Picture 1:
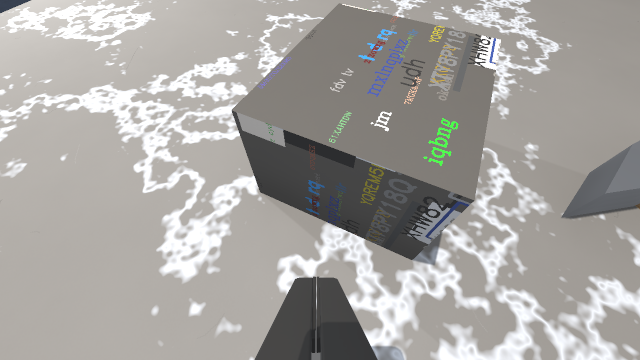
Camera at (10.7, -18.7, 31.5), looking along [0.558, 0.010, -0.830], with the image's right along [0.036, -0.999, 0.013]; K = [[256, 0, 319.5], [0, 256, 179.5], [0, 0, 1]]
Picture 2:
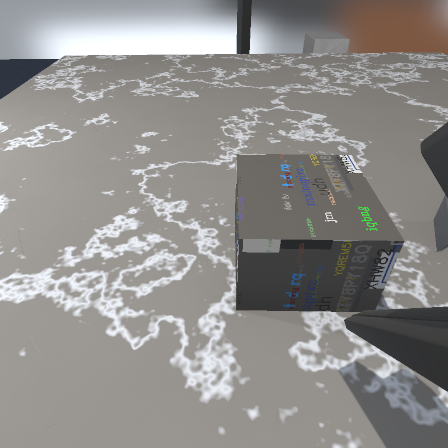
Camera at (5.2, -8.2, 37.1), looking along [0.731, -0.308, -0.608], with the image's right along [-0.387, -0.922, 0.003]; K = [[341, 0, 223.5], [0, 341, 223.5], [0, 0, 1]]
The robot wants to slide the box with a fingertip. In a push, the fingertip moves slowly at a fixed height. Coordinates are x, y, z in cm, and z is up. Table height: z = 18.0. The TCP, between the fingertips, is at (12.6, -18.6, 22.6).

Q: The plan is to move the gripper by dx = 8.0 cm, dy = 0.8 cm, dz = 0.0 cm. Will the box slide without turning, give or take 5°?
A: No

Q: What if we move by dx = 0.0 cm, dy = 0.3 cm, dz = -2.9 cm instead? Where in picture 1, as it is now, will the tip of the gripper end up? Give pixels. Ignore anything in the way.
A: (308, 297)

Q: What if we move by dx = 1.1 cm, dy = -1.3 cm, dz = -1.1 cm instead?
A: (350, 260)
